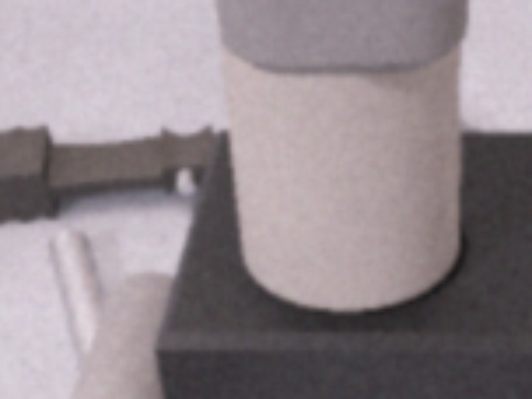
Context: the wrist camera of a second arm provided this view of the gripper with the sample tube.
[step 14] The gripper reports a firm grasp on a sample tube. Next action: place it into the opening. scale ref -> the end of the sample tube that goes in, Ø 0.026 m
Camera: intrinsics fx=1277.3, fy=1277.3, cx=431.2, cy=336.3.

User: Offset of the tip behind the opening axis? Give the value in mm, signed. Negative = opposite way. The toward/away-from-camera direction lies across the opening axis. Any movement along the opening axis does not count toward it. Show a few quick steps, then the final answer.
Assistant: Tip at [351, 249], opening at [359, 245]
Gap along the axis ≈ 1.2 mm
Pushed straight in, it lands at [352, 256]
Its miss has a component of 11.2 px toward the viewer
Scale that way ≈ 4.79 px/mm
Offset = 11.2 / 4.79 = 2.3 mm
Final answer: -2.3
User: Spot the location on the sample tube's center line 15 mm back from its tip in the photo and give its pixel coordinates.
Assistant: [346, 142]
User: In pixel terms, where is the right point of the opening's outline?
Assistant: [467, 240]
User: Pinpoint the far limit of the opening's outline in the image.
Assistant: [356, 185]
